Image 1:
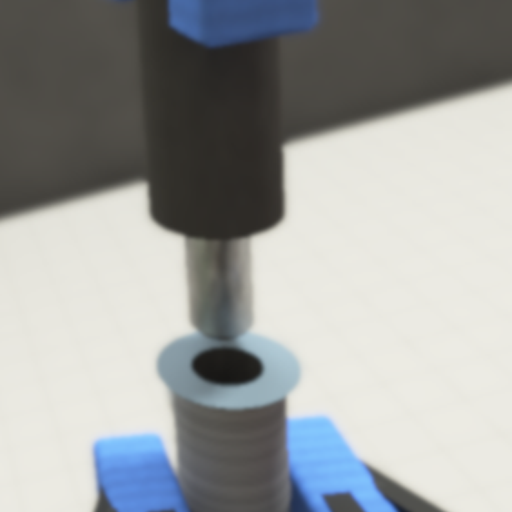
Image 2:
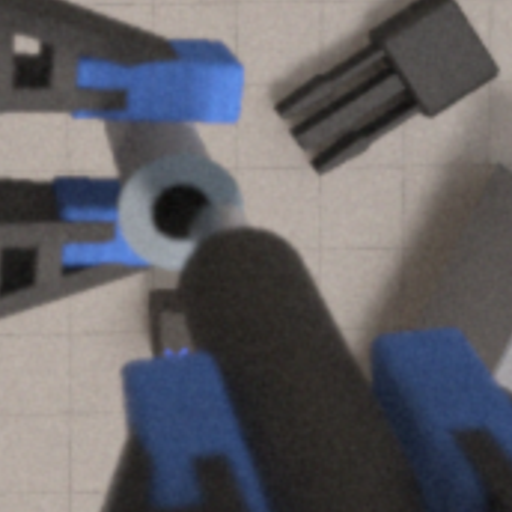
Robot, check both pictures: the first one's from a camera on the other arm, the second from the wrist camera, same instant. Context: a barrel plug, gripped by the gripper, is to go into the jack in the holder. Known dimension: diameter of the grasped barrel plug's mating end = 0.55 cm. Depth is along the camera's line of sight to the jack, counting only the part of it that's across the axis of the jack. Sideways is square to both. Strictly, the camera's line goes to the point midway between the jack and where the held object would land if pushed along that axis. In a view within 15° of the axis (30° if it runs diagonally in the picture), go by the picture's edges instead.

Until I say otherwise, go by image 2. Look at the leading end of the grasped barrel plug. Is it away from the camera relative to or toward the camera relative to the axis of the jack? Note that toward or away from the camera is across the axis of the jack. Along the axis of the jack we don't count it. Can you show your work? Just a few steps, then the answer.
Image 2: tip at (218, 227), jack at (181, 212)
Image 1: tip at (221, 328), jack at (227, 366)
Let g be the gap along the axis, d the offset away from image 2's camera, and s the offset to the right in image 2
s ≈ 2.6 mm
In image 2 it looks 2.3 mm out along the axis: 0.46 g + 0.89 d - 0.02 s = 2.3
In image 1 it looks 3.1 mm out along the axis: 0.84 g + 0.35 d + 0.41 s = 3.1
Solving: g = 1.7 mm, d = 1.8 mm
Answer: Away
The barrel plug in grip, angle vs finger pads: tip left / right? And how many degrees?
Right, 1°
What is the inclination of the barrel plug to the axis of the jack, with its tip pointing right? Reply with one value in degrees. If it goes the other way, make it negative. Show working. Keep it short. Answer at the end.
Tip at (218, 227)
30 mm back along its center line: (299, 422)
If it were straight, that would be at (302, 421)
The difference has a component of 3.0 px left
At about 14.28 px/mm, that's 3.0 / 14.28 = 0.2 mm
Its tail end leans asin(0.2 / 30) = 0° that way
Answer: 0
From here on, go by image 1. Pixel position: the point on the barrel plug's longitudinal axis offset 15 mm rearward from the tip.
(213, 165)
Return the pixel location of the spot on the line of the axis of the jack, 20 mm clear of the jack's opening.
(215, 140)
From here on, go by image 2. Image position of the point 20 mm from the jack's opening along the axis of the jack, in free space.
(224, 325)
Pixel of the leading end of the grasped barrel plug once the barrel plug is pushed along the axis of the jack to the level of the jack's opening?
(214, 218)
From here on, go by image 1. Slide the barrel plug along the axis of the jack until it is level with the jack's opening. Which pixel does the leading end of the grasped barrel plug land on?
(222, 345)
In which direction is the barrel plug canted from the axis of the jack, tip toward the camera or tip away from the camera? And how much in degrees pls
0°
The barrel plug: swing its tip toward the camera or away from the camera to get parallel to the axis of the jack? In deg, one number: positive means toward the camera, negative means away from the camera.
0
